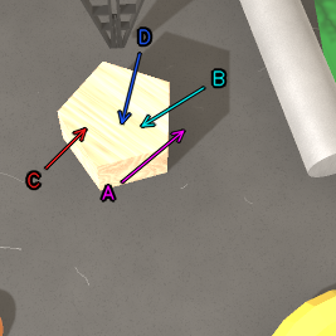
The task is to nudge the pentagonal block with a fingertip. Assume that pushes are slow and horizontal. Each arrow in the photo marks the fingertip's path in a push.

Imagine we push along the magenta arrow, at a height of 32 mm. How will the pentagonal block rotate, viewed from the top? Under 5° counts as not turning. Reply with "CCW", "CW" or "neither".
CCW
